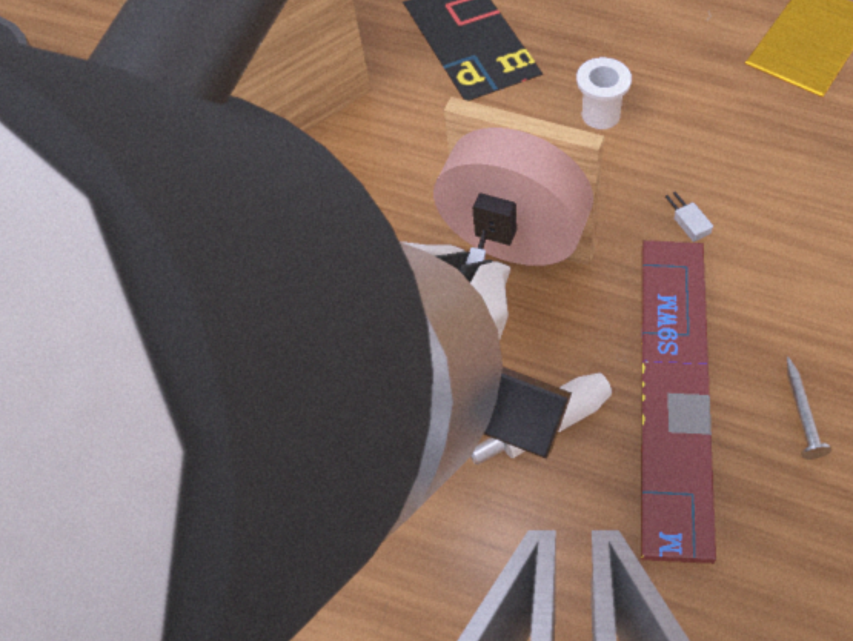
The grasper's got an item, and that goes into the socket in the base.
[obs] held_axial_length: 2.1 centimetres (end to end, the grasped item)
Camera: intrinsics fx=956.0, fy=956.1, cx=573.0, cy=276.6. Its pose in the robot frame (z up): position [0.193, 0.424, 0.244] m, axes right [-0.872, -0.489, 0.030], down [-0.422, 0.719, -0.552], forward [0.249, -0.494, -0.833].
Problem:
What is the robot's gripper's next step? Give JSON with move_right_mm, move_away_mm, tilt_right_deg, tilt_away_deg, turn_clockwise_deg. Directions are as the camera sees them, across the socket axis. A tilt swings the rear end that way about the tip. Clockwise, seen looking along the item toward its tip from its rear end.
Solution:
{"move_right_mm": 1.0, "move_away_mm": 1.3, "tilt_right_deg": -7, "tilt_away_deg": 4, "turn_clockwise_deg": -4}
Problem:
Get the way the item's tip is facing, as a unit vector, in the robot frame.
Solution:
[0.33, -0.94, -0.03]
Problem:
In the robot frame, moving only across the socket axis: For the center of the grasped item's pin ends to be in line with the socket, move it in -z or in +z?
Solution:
-z
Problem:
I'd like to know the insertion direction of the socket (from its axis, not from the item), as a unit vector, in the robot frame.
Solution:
[0.20, -0.98, 0.00]
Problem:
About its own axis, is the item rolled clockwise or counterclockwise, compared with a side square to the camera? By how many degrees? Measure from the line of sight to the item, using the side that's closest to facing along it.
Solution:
Hard to tell from this view: probably between 15 degrees clockwise and 27 degrees counterclockwise. A closer look or another angle would help.
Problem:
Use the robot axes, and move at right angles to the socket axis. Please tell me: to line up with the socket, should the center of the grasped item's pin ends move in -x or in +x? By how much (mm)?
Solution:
-x, 0.6 mm
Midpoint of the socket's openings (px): [491, 226]
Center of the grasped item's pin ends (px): [484, 234]
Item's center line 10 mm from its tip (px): [477, 260]
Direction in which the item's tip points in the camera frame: [0.17, -0.80, 0.58]
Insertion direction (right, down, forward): [0.30, -0.79, 0.53]
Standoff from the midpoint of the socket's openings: 4.7 mm
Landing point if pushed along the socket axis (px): [489, 223]
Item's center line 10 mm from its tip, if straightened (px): [472, 259]
